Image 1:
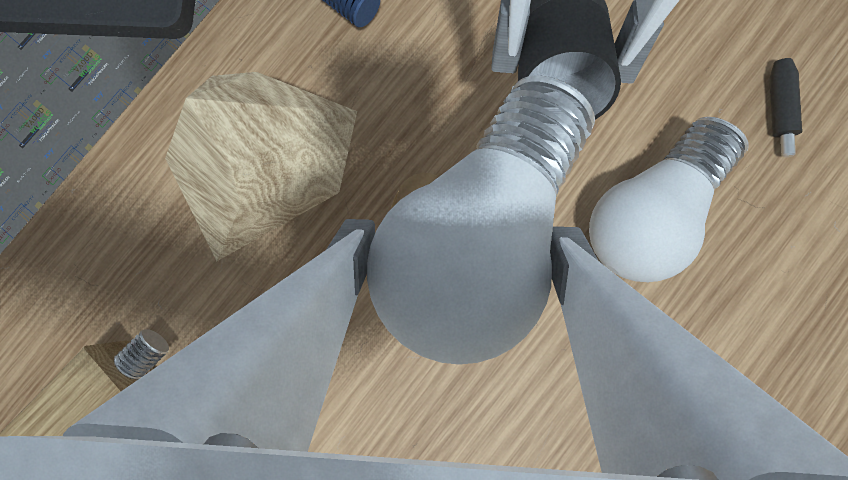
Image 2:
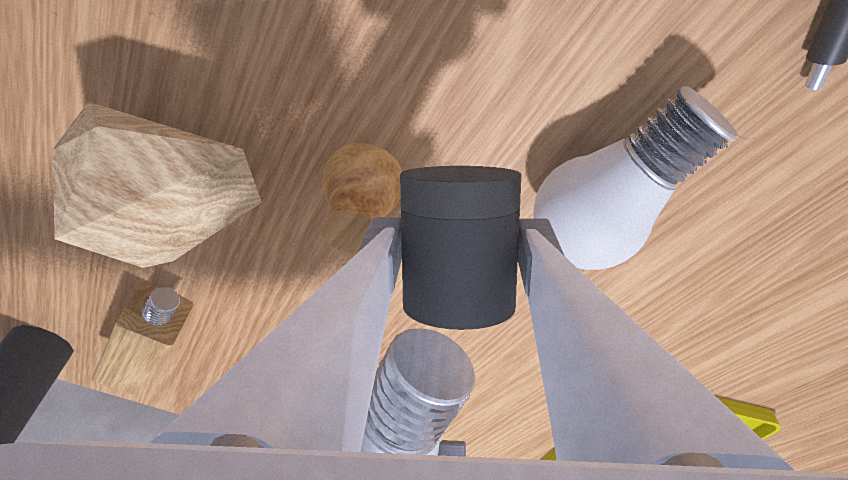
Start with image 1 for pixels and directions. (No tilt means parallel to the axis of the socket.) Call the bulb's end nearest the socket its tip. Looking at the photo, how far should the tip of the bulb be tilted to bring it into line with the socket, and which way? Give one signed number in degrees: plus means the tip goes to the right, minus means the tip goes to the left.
-28°

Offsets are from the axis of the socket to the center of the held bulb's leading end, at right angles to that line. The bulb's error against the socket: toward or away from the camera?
Toward

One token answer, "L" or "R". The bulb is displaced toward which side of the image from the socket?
L

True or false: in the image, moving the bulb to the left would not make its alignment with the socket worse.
False

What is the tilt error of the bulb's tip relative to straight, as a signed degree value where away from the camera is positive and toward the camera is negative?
-10°
